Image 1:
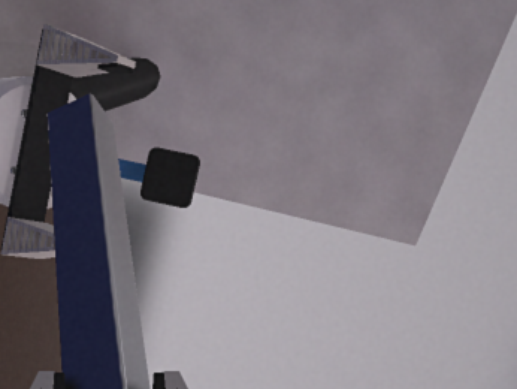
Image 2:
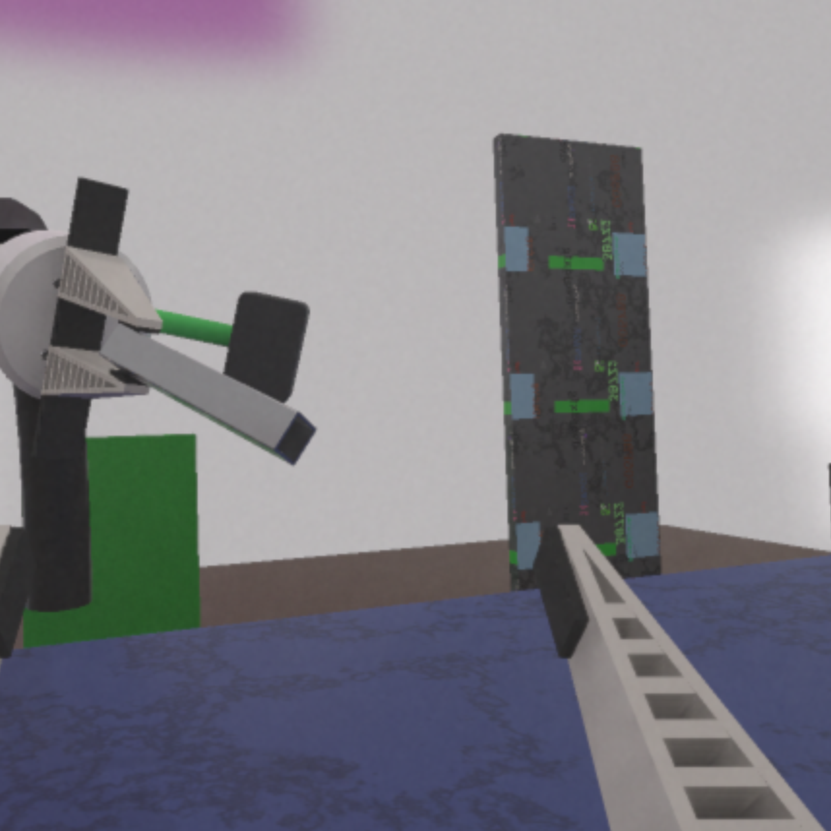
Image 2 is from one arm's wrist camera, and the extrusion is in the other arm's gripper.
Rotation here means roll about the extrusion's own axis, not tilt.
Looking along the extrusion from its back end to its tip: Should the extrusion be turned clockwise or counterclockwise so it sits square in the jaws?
clockwise
